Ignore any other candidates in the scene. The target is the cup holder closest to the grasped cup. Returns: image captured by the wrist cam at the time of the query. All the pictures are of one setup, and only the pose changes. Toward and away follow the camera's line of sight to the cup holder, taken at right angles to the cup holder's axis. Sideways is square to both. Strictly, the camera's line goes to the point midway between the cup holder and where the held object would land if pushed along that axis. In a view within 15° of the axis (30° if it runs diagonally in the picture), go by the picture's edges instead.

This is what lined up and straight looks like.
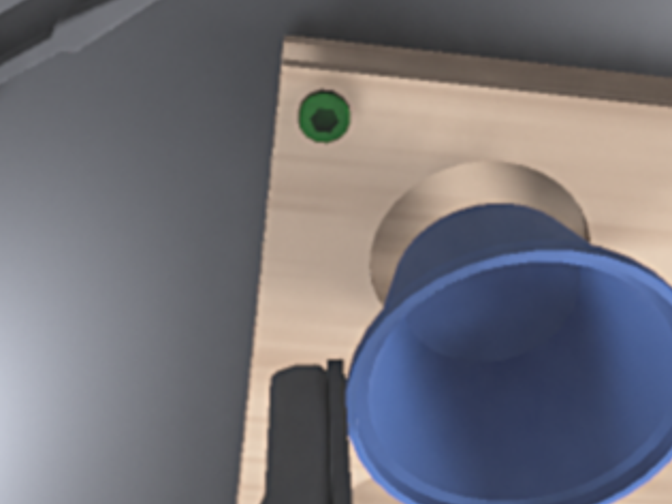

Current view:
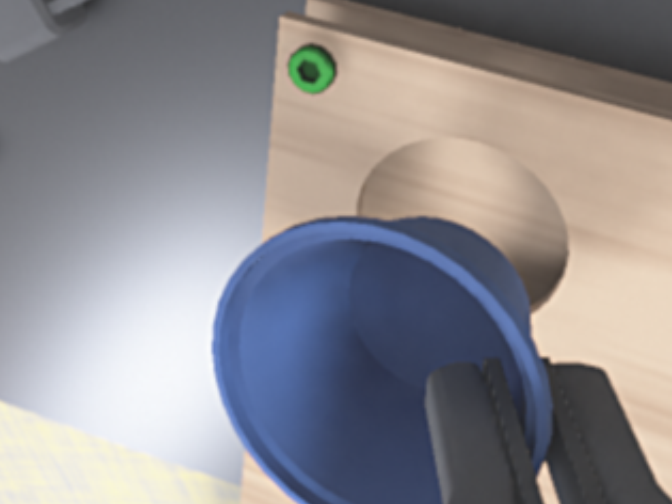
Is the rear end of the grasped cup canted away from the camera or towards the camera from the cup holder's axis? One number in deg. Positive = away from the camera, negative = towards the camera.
-8
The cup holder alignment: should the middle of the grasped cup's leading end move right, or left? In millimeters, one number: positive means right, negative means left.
-2
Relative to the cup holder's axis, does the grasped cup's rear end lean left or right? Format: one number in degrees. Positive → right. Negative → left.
-6
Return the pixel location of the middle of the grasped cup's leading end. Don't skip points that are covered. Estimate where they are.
[433, 308]
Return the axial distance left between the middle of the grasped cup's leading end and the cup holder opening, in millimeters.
12 mm

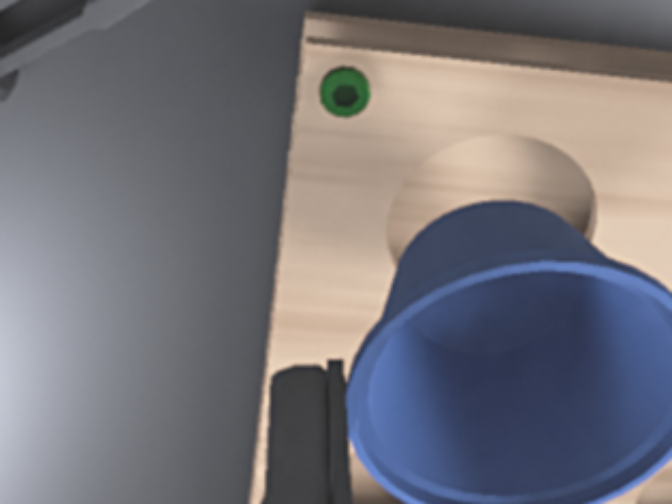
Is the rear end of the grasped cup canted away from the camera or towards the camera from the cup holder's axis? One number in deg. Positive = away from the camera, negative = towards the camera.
0
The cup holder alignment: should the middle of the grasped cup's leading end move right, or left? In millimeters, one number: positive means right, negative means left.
2
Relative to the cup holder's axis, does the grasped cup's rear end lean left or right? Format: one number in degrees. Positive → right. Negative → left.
-1
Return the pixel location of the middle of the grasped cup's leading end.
[490, 281]
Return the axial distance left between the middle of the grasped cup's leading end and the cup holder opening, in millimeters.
13 mm

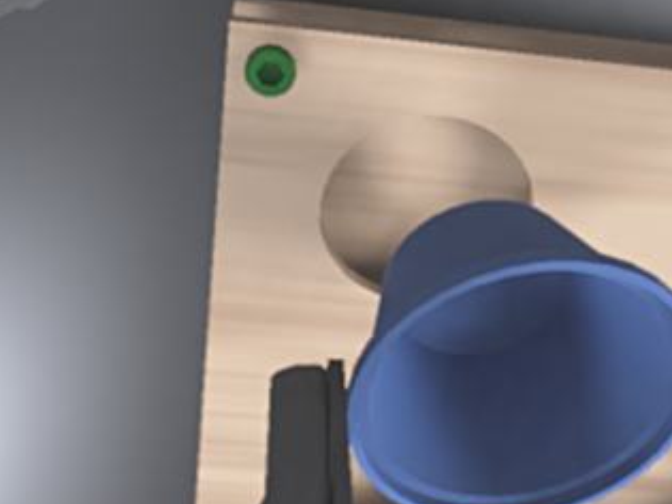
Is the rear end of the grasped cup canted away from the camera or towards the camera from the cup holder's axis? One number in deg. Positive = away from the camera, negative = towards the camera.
4
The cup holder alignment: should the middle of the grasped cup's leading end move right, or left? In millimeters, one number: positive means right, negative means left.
-4
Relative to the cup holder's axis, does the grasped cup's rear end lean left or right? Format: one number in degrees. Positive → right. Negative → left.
2
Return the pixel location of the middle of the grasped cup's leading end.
[479, 281]
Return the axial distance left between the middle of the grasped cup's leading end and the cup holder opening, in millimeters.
13 mm

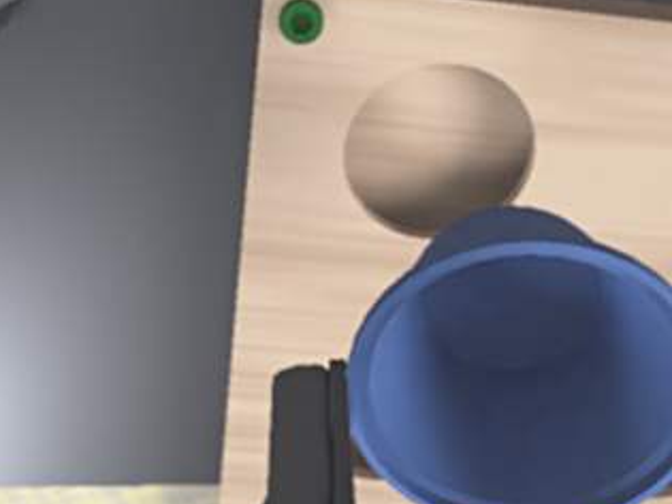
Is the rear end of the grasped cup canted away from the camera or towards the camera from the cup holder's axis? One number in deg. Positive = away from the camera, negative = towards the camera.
-4
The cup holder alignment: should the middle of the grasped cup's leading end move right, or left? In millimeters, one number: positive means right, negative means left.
-3
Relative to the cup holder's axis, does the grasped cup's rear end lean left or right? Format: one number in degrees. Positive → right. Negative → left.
-6
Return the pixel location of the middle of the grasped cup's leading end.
[508, 291]
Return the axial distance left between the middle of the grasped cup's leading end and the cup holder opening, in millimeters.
28 mm
